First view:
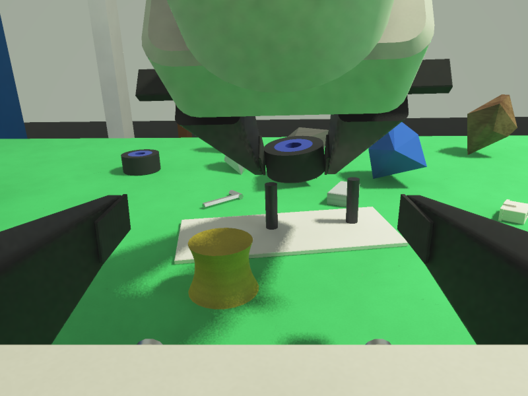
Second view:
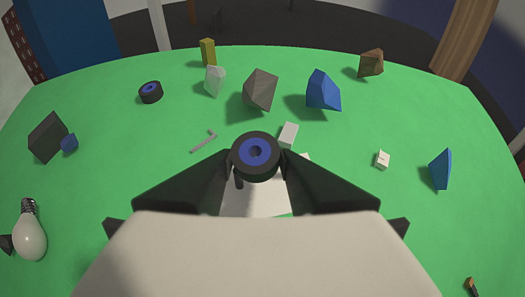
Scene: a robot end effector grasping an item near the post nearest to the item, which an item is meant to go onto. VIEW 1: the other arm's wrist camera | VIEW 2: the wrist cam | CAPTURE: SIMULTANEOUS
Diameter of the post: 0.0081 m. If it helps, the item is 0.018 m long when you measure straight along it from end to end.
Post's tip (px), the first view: (270, 184)
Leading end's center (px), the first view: (295, 171)
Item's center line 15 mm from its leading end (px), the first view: (293, 150)
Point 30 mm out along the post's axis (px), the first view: (269, 138)
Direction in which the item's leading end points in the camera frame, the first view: [0.12, 0.90, 0.42]
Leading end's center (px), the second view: (256, 162)
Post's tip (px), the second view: (237, 170)
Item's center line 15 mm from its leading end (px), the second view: (255, 153)
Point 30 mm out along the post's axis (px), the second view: (234, 149)
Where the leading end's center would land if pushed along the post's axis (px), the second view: (256, 166)
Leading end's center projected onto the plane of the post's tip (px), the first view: (295, 182)
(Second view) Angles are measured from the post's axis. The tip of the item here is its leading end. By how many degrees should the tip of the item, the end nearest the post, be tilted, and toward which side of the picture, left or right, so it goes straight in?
5° to the left
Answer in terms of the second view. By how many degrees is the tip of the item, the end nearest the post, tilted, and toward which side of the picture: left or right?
5° to the right
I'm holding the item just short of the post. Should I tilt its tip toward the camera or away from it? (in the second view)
Toward the camera.
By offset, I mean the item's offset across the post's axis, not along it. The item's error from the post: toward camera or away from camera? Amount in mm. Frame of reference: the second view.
Away from camera, 2 mm.
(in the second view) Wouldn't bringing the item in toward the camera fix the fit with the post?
Yes
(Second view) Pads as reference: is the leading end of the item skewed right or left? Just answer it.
Right
